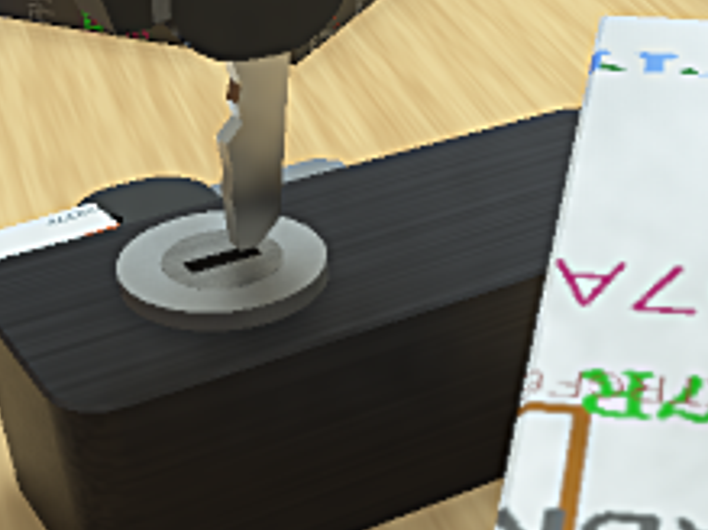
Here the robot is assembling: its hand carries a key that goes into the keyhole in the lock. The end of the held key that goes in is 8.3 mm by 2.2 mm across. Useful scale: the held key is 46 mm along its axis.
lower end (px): (243, 244)
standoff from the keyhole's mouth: 2 mm
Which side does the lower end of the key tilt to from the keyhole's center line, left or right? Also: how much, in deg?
8° left
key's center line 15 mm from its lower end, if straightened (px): (228, 121)
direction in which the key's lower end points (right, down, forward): [-0.17, 0.74, 0.65]
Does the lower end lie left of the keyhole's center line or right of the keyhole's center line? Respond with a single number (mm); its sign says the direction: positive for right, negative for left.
3
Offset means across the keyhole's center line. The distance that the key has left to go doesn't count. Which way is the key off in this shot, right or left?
It's off to the right.
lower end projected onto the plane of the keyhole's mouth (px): (245, 259)
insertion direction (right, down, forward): [-0.02, 0.76, 0.65]
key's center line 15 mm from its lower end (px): (249, 124)
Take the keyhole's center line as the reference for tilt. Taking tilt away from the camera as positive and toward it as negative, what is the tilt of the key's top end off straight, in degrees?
-2°
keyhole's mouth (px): (222, 258)
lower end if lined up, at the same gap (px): (220, 243)
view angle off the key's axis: 60°
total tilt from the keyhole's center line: 9°
